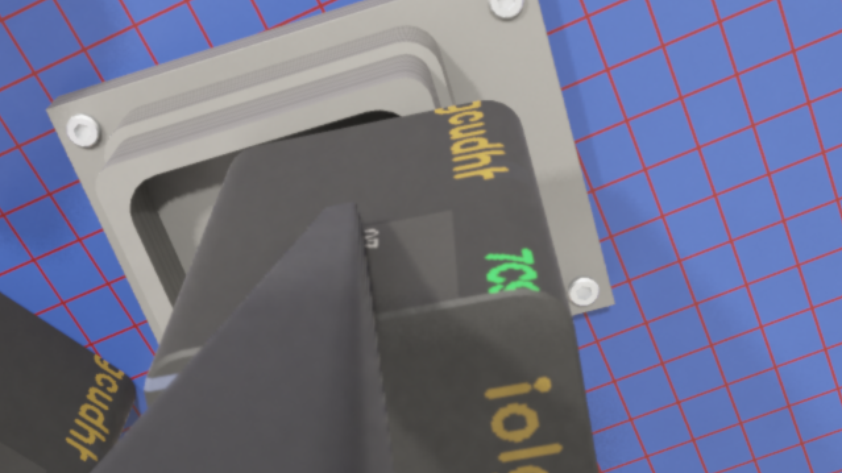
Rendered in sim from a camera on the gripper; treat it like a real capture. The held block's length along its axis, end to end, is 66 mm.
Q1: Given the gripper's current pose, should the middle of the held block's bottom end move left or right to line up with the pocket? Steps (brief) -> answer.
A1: Leading end at [398, 257], pocket at [311, 277]
Gap along the axis ≈ 2.0 mm
Pushed straight in, it lands at [398, 252]
Its miss has a component of 83.8 px right
Scale that way ≈ 5.77 px/mm
Offset = 83.8 / 5.77 = 14.5 mm
Answer: left
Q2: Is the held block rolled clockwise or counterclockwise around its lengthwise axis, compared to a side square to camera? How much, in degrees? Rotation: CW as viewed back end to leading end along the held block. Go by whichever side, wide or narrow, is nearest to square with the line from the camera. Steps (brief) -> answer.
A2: Across its leading end, its midline runs from [262, 283] to [537, 230]
Square to the camera, that would run from [257, 253] to [538, 260]
So it's rolled about 14° counterclockwise
Answer: counterclockwise, 14 deg
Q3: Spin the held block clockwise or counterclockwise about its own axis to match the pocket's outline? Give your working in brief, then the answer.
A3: Across its leading end, its midline runs from [262, 283] to [537, 230]
Matched to the pocket, that would run from [266, 294] to [534, 219]
So it's rolled about 5° clockwise
Answer: counterclockwise
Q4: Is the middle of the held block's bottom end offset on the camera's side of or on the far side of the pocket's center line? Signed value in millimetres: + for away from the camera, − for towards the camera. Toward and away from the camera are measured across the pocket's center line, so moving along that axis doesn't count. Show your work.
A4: Leading end at [398, 257], pocket at [311, 277]
Gap along the axis ≈ 2.0 mm
Pushed straight in, it lands at [398, 252]
Its miss has a component of 34.1 px towards the camera
Scale that way ≈ 5.18 px/mm
Offset = 34.1 / 5.18 = 6.6 mm
Answer: -6.6
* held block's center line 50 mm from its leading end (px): [394, 423]
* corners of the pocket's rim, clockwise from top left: [115, 186], [408, 98], [492, 360], [229, 429]
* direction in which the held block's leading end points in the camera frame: [0.00, -0.48, 0.88]
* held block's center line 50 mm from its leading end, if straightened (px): [393, 421]
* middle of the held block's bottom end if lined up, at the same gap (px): [310, 282]
